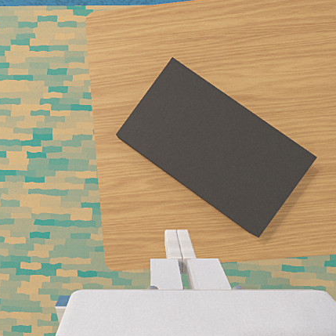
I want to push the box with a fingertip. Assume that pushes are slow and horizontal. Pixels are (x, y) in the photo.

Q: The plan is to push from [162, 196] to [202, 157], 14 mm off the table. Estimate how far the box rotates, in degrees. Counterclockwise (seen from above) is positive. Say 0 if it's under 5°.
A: 0
